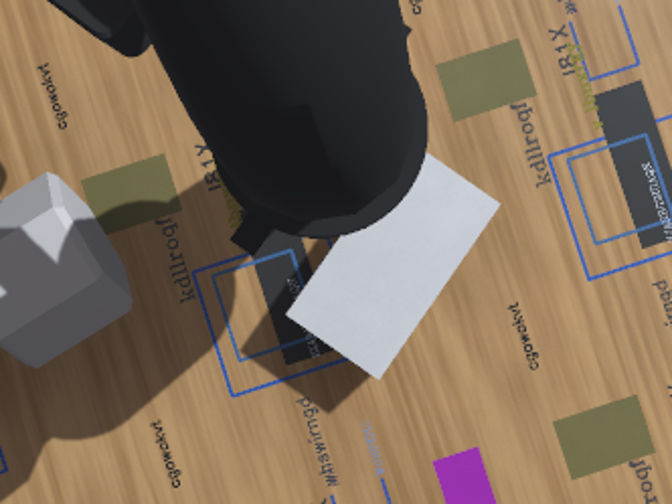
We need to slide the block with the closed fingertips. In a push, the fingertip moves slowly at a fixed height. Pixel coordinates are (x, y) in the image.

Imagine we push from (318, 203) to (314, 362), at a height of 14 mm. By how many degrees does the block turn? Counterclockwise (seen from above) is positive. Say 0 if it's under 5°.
26
